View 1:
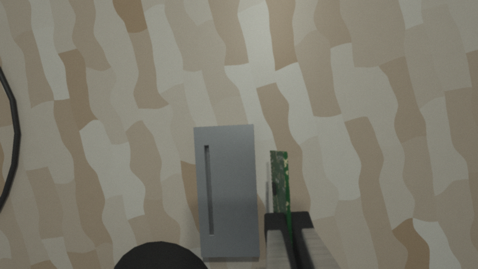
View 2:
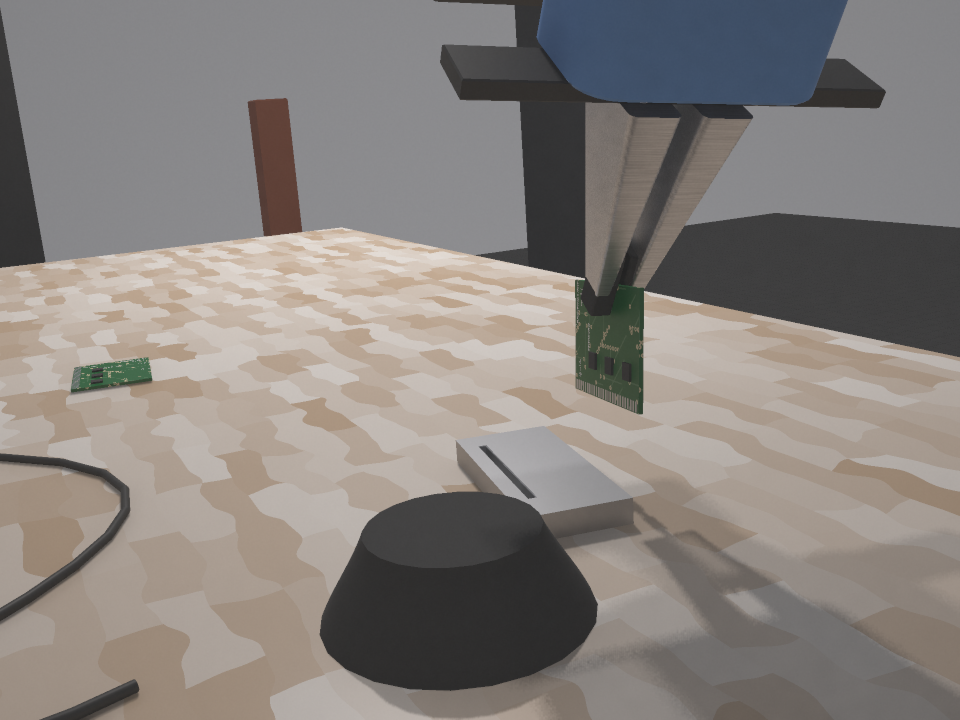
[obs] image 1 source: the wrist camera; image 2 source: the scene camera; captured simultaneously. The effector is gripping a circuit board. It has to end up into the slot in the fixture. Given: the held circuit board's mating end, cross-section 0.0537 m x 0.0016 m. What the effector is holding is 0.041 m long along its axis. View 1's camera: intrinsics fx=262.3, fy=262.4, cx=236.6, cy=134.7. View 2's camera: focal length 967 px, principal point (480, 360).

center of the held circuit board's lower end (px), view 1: (274, 202)
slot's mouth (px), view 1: (209, 190)
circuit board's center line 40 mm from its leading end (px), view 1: (289, 225)
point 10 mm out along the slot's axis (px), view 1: (205, 195)
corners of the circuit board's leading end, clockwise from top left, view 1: (269, 151), (272, 151), (278, 254), (275, 254)
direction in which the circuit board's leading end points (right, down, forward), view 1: [0.01, 0.05, 1.00]
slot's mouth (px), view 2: (505, 469)
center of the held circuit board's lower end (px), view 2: (606, 400)
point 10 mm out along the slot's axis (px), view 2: (503, 442)
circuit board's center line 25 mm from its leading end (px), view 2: (606, 329)
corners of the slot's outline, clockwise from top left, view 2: (479, 446), (485, 445), (535, 497), (528, 498)
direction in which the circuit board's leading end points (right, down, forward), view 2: [0.02, 0.99, 0.14]
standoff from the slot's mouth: 19.9 mm
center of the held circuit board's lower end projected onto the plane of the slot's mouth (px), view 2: (608, 454)
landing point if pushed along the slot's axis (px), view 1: (272, 192)

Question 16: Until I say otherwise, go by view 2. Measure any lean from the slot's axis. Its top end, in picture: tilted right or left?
right

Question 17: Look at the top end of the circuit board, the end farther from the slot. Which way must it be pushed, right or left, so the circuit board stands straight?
Left

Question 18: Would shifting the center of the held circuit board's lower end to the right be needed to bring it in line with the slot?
no

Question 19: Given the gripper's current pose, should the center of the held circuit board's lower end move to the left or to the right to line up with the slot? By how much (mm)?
left, 36.1 mm

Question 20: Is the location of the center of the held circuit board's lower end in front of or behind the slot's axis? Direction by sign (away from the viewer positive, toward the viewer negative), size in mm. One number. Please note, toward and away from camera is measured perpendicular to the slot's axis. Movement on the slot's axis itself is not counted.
11.0

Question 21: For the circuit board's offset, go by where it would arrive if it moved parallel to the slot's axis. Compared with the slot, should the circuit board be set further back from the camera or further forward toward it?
Further forward

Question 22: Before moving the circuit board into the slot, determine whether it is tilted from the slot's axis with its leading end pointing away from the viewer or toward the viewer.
toward

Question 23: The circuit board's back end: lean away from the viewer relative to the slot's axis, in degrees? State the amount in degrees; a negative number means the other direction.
6

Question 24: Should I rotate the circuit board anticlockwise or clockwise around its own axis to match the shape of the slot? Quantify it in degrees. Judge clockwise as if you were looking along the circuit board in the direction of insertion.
0°
